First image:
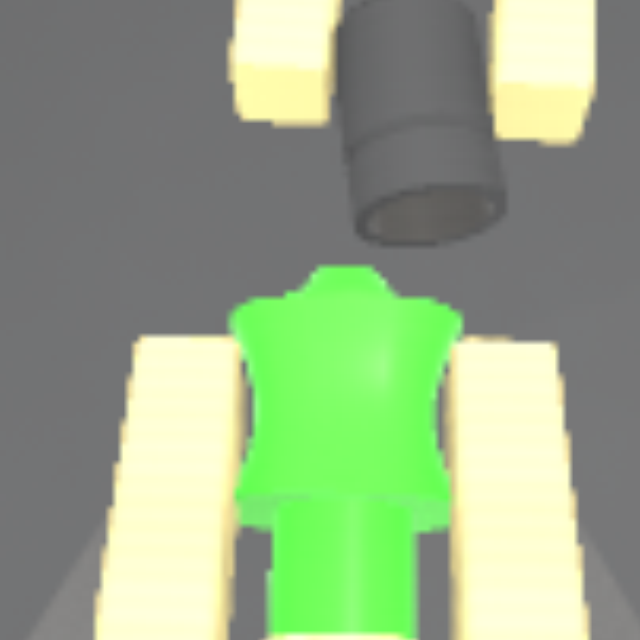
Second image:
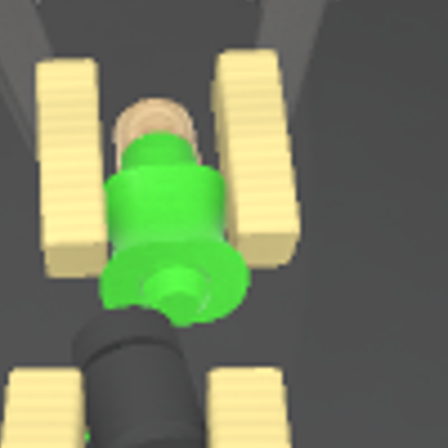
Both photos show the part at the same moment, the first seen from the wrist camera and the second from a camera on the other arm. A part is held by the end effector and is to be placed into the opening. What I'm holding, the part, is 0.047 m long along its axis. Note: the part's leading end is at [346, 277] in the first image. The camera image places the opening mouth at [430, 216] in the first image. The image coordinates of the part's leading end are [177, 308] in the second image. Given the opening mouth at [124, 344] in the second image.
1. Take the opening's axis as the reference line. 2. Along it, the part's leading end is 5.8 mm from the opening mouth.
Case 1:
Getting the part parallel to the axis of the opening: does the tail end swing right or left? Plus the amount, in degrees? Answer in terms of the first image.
Right, 8°

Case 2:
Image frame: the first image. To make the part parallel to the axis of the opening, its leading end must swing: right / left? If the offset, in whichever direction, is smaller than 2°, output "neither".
Left

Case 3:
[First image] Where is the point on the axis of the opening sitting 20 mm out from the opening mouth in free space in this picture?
[458, 397]

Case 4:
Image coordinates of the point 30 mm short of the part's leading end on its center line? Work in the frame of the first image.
[342, 565]

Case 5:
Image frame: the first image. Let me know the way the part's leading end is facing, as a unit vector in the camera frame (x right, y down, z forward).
[0.03, -0.94, 0.35]

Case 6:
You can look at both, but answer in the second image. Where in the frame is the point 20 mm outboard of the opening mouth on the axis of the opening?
[101, 259]

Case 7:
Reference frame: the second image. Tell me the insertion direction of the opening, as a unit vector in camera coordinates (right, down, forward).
[0.20, 0.72, -0.67]

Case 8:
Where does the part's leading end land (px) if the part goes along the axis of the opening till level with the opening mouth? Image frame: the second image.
[186, 334]

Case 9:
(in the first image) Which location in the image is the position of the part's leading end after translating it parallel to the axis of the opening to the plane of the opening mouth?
[339, 226]

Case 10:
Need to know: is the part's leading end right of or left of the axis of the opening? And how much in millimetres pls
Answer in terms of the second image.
Right, 10 mm

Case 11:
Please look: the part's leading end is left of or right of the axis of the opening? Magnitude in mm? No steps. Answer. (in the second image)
Right, 10 mm
